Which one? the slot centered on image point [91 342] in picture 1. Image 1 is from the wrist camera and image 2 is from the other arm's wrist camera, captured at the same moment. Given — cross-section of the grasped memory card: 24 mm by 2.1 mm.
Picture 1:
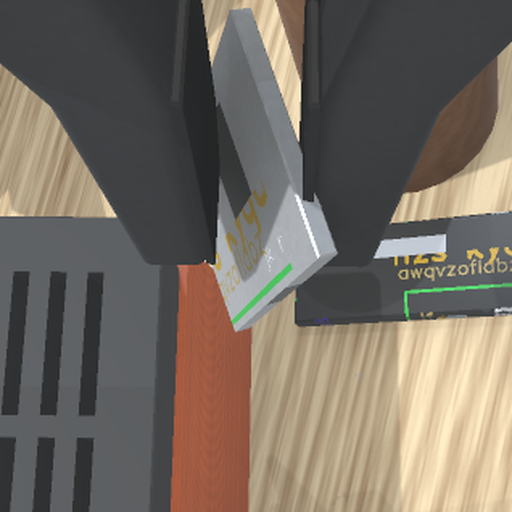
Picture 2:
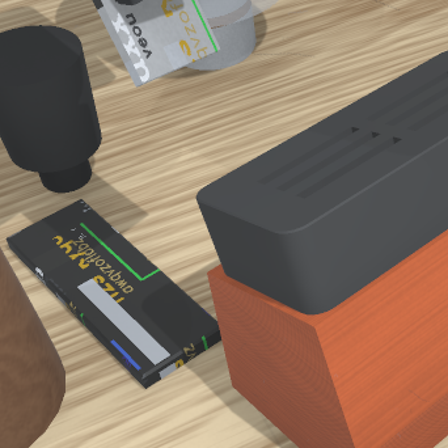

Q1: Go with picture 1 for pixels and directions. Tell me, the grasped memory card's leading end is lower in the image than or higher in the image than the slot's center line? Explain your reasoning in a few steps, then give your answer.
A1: Leading end at [213, 249], slot at [91, 342]
Gap along the axis ≈ 19.0 mm
Pushed straight in, it lands at [225, 291]
Its miss has a component of 50.9 px toward the top of the picture
Scale that way ≈ 5.74 px/mm
Offset = 50.9 / 5.74 = 8.9 mm
So: Higher
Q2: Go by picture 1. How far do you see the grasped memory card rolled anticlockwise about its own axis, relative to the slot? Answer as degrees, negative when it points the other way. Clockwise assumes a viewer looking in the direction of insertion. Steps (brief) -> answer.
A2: Across its leading end, its midline runs from [185, 169] to [241, 330]
Matched to the slot, that would run from [216, 168] to [211, 333]
So it's rolled about 21° anticlockwise
So: 21
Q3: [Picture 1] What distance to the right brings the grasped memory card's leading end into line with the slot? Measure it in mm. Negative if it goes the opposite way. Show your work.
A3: Leading end at [213, 249], slot at [91, 342]
Gap along the axis ≈ 19.0 mm
Pushed straight in, it lands at [225, 291]
Its miss has a component of 132.7 px to the right
Scale that way ≈ 5.91 px/mm
Offset = 132.7 / 5.91 = 22.5 mm
So: -22.5
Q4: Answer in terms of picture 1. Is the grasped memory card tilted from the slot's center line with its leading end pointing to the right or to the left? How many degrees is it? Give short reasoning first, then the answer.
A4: Leading end at [213, 249]
30 mm back along its center line: [277, 141]
If it were straight, that would be at [177, 124]
The difference has a component of 99.2 px to the right
At about 10.82 px/mm, that's 99.2 / 10.82 = 9.2 mm
Its tail end leans asin(9.2 / 30) = 18° that way, so its leading end points to the left
So: 18° left
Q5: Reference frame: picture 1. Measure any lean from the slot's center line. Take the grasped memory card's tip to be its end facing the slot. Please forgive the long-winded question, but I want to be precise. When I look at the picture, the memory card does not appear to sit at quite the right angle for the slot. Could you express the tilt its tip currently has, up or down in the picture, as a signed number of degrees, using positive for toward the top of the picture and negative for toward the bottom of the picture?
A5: +2°
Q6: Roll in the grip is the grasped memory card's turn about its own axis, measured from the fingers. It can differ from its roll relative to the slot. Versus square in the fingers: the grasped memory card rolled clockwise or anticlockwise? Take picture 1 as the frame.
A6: Anticlockwise
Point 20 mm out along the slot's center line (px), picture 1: [46, 308]
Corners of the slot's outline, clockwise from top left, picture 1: [87, 272], [103, 272], [95, 415], [78, 415]
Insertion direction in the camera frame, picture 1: [-0.01, 0.17, 0.99]
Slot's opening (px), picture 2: [309, 154]
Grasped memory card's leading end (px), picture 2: [180, 68]
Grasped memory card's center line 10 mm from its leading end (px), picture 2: [156, 18]
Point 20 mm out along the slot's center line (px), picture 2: [280, 56]
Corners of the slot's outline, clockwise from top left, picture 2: [256, 181], [351, 126], [360, 128], [264, 184]
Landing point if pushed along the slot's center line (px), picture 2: [212, 155]
